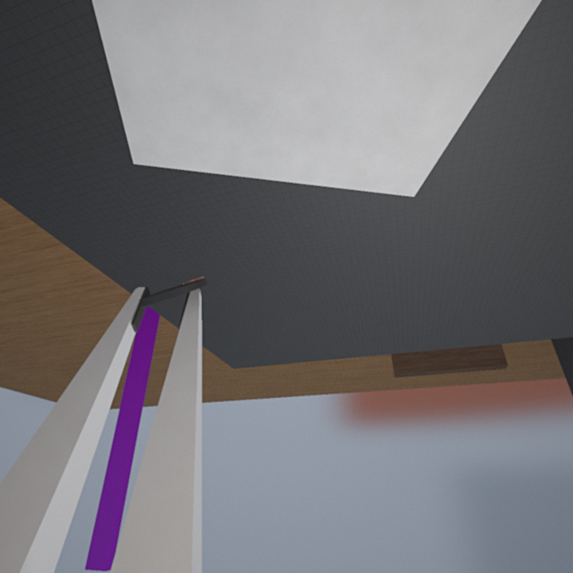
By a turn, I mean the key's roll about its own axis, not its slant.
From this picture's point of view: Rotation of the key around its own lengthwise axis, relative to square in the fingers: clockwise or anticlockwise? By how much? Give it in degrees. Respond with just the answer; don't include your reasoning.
17° anticlockwise
